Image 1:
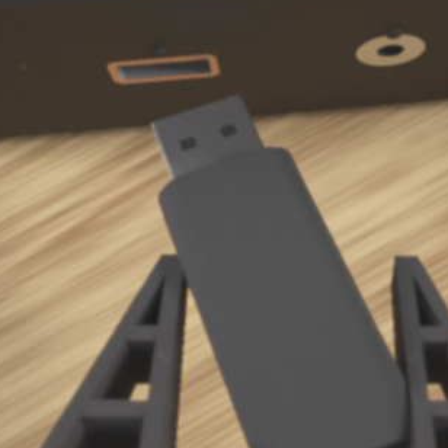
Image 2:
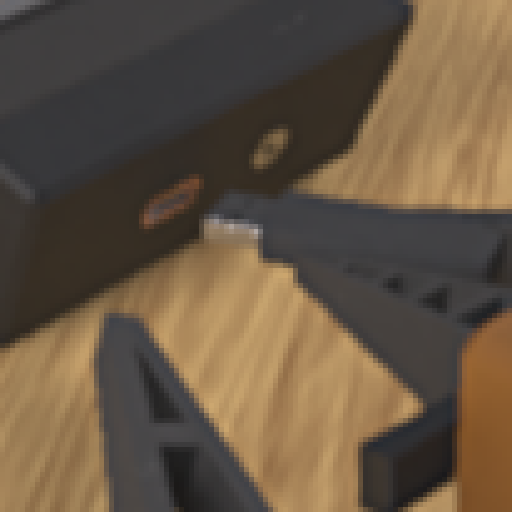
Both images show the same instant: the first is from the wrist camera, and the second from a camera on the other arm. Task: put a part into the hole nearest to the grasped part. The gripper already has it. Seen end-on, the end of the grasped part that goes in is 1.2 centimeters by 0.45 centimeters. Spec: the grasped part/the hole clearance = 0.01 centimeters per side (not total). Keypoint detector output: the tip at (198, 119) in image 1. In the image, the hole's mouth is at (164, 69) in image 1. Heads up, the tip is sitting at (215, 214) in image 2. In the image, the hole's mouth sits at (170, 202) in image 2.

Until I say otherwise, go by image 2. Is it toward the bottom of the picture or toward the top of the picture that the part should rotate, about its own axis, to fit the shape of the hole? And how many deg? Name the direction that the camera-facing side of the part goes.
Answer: 1.1 deg down
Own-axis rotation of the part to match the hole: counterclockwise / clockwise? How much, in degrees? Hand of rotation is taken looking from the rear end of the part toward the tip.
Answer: 1.1 deg counterclockwise
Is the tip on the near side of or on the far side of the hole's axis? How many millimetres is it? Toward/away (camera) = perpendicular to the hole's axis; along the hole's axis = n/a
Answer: 2.2 mm to the far side
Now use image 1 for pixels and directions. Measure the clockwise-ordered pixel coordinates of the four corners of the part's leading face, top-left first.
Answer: (150, 121), (239, 92), (243, 116), (157, 144)
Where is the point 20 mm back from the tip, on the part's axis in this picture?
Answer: (247, 232)
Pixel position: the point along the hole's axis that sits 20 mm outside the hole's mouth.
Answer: (172, 212)
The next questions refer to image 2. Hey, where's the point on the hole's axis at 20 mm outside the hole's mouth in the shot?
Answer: (246, 265)
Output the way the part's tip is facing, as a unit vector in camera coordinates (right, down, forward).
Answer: [-0.81, -0.18, 0.56]
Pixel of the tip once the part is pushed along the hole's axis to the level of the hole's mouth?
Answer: (186, 190)
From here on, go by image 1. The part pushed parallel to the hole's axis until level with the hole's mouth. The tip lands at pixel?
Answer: (194, 63)
